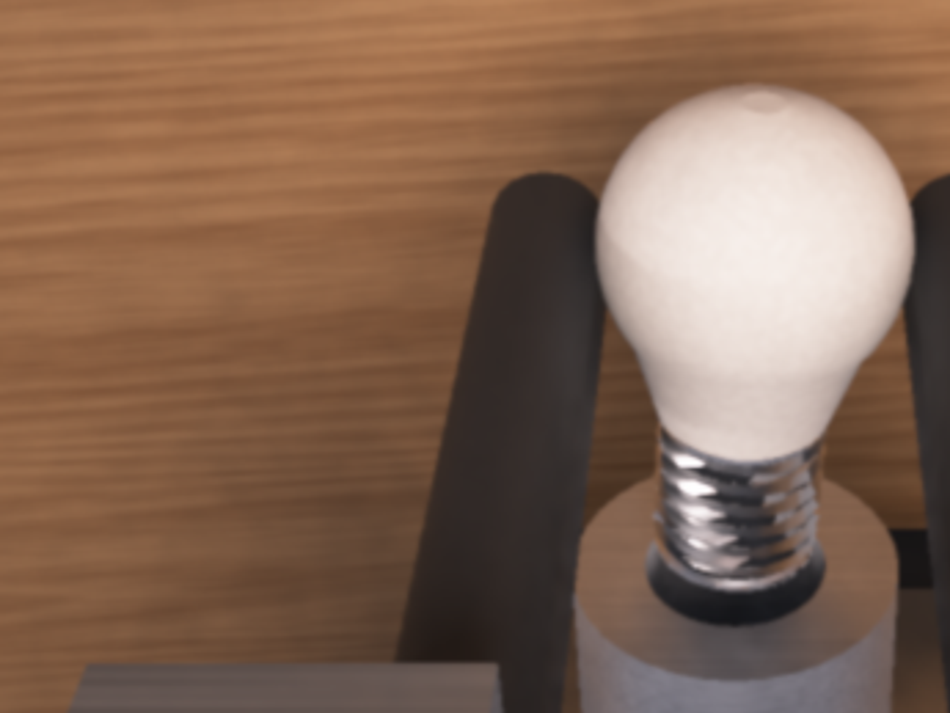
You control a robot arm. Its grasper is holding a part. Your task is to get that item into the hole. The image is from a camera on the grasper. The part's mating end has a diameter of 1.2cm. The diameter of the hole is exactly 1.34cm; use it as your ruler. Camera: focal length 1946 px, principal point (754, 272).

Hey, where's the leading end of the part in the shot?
(734, 541)

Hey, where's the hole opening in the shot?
(735, 563)

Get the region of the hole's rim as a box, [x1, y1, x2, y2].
[645, 505, 825, 626]

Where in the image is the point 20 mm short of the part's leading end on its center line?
(750, 310)

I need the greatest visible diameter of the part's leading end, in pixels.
158

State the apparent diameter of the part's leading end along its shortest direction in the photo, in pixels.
101

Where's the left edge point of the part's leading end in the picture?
(654, 538)

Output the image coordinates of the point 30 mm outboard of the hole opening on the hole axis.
(732, 218)

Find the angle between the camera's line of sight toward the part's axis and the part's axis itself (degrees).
50.4

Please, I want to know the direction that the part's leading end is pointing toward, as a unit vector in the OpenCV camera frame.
[-0.06, 0.85, 0.53]

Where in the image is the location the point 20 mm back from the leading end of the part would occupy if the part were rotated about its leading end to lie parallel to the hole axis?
(732, 314)

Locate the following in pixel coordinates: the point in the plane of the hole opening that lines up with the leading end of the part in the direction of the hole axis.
(734, 573)

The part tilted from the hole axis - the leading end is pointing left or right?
left

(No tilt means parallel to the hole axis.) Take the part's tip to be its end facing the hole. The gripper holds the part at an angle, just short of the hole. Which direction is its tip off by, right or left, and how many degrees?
Left, 3.4 degrees

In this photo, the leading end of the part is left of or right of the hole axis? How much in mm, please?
0.1 mm left

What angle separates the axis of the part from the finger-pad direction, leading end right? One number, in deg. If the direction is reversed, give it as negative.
-3.4

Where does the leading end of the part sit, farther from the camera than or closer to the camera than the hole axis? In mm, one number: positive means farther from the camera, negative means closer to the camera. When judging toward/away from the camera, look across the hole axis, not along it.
-1.0

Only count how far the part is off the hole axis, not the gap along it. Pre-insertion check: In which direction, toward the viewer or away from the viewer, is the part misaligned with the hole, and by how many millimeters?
Toward the viewer, 1.0 mm

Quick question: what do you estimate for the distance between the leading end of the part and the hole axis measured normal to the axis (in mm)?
1.0
